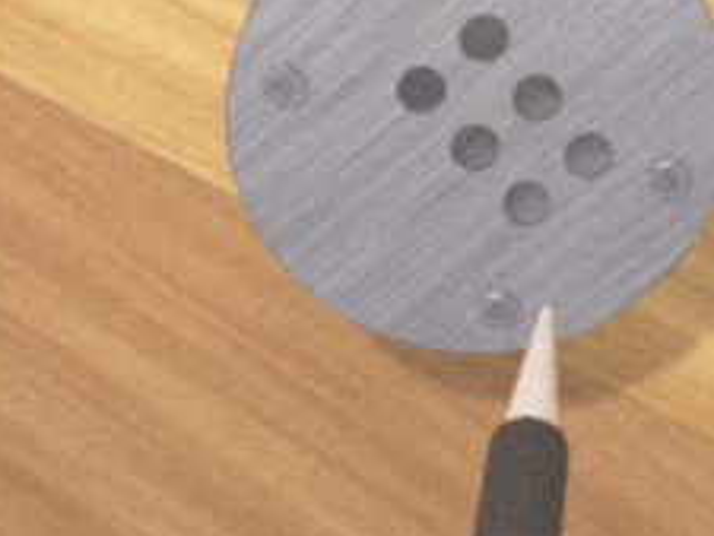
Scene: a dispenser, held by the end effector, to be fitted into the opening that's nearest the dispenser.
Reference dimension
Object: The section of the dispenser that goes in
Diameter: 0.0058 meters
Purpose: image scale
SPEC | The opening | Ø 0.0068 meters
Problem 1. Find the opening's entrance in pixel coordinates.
[537, 98]
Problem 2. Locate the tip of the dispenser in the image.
[546, 311]
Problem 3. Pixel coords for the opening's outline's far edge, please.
[539, 121]
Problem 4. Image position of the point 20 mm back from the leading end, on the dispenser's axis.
[534, 406]
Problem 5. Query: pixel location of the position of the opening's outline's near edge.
[535, 74]
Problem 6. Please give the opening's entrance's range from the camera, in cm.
25.6 cm
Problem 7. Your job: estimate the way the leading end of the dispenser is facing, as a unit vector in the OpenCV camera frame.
[0.10, -0.47, 0.88]
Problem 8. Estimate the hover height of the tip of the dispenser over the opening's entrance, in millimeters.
62.4
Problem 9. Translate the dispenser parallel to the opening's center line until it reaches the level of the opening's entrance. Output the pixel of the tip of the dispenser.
[529, 97]
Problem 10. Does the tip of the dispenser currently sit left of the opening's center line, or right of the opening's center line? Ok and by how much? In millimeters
1.1 mm left
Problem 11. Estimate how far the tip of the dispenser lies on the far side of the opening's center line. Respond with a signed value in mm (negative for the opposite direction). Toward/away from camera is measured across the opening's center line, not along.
-0.1
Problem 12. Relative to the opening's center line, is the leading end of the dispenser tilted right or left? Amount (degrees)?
6 degrees right
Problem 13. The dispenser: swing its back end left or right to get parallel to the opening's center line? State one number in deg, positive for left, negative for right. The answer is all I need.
-6
